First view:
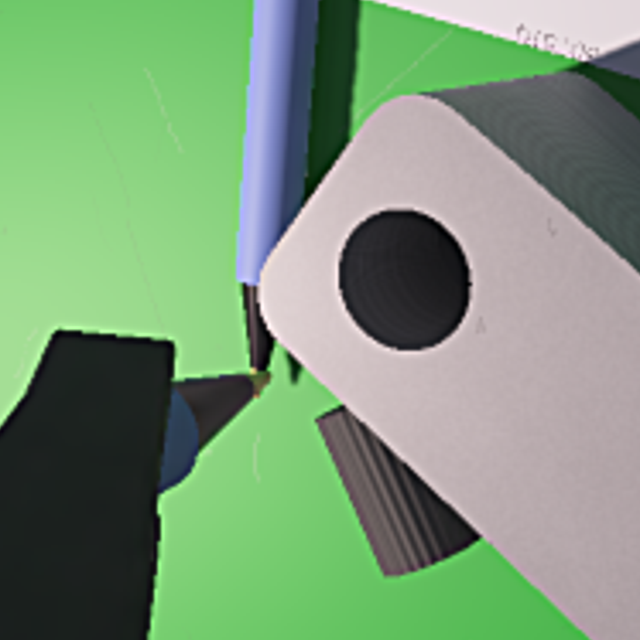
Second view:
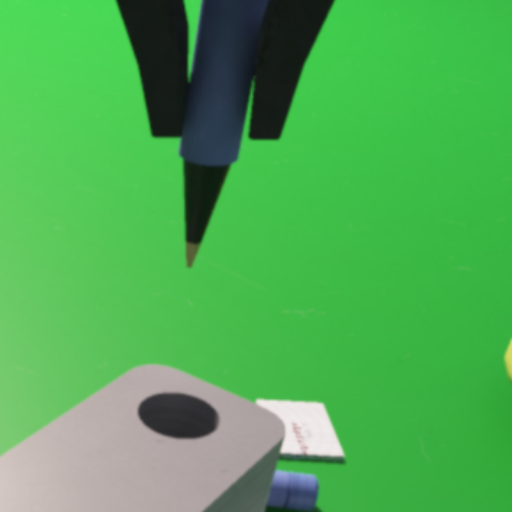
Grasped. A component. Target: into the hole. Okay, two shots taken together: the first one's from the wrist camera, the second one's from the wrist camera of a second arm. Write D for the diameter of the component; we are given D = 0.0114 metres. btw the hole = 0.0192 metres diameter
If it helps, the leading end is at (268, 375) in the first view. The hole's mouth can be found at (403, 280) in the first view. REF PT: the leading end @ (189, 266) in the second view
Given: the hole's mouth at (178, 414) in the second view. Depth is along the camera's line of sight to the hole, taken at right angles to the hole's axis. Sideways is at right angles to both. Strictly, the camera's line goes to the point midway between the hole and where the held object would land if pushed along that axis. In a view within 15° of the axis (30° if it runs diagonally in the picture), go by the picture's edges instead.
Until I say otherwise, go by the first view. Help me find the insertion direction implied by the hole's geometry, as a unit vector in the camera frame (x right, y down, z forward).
[0.50, -0.22, 0.84]
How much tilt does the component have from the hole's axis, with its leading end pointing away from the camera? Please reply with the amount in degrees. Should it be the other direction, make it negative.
0
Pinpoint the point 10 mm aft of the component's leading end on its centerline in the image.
(220, 398)
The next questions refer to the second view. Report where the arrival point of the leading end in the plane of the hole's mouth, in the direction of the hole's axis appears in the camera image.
(163, 416)
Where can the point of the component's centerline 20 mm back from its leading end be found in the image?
(205, 172)
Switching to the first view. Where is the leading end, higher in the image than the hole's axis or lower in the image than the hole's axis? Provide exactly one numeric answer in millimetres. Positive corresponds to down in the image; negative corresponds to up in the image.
+3.6
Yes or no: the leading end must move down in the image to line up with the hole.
No
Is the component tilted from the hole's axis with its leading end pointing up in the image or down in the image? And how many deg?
0 deg
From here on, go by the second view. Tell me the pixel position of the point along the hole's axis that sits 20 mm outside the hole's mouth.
(192, 341)
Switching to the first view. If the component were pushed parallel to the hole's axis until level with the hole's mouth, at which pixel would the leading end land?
(409, 307)
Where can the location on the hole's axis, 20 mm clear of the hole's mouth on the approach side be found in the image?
(335, 310)
